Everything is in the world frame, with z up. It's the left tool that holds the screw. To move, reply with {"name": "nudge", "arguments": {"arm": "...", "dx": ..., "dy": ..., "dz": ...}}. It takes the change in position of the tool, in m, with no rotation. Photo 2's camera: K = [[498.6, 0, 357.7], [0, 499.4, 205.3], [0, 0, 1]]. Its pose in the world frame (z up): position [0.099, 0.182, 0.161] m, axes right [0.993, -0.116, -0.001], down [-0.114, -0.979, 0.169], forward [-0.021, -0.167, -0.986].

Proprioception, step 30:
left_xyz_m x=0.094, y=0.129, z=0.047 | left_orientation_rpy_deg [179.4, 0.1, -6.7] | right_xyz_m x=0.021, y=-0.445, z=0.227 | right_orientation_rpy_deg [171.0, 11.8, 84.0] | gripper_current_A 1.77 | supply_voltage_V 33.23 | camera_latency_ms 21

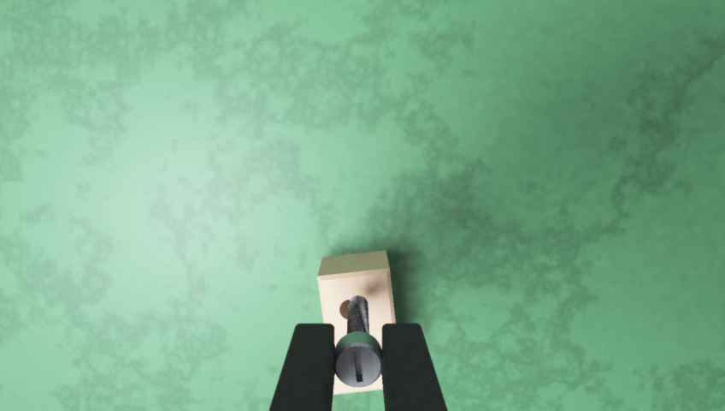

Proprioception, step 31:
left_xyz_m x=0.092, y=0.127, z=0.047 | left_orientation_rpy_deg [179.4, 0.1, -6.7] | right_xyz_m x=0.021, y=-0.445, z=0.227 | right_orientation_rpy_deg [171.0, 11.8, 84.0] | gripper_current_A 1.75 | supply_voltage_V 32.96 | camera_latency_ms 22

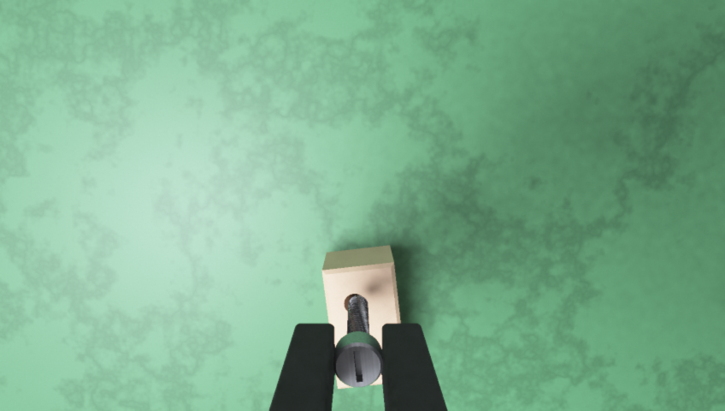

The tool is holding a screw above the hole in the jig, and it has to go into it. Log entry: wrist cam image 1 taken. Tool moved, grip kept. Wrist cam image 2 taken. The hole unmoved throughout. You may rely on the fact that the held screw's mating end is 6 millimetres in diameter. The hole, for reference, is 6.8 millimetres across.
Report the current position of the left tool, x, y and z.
x=0.092, y=0.127, z=0.047
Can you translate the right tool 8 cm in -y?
{"name": "nudge", "arguments": {"arm": "right", "dx": 0.000, "dy": -0.080, "dz": 0.000}}
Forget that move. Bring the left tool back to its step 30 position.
{"name": "nudge", "arguments": {"arm": "left", "dx": 0.002, "dy": 0.002, "dz": 0.000}}
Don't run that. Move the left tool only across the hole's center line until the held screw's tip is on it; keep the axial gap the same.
{"name": "nudge", "arguments": {"arm": "left", "dx": -0.001, "dy": -0.003, "dz": 0.000}}
